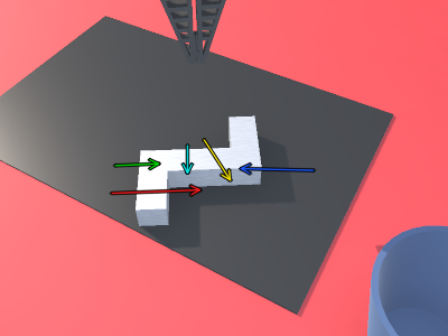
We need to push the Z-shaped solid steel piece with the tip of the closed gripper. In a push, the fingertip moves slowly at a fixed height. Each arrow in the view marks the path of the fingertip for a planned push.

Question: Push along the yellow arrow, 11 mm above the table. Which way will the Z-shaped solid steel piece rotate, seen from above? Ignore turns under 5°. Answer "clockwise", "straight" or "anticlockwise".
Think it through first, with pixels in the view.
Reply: The push goes from [203, 139] to [230, 179].
In the view, it goes mostly down.
The center of mass is at [200, 167].
The push's line passes right of the center of mass.
Pushing down, right of the center of mass, turns it clockwise.
Answer: clockwise
